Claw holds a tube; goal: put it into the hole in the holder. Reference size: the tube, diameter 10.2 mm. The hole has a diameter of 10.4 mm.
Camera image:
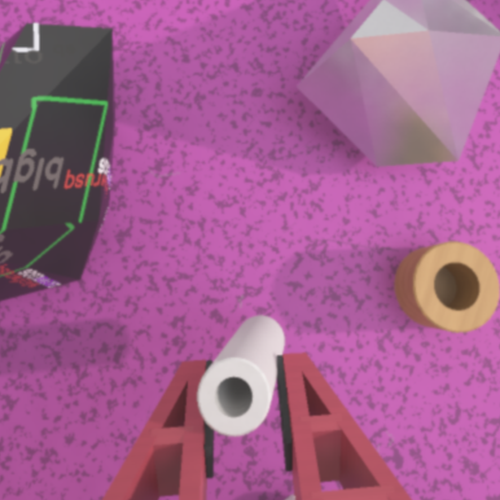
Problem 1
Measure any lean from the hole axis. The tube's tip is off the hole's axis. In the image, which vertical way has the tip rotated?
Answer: Up

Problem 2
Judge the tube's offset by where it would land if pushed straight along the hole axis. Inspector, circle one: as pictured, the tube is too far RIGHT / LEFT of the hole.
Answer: Left

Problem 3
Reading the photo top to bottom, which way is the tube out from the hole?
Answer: Toward the bottom

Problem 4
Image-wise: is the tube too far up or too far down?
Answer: Too far down

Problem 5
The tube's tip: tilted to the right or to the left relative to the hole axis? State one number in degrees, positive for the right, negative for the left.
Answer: +5

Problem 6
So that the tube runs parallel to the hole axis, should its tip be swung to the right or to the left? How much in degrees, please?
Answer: 5 degrees left
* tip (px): (260, 340)
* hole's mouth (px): (456, 286)
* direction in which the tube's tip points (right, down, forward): [0.04, 0.20, 0.98]
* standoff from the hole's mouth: 2 mm
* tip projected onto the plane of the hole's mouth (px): (260, 340)
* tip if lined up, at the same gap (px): (459, 286)
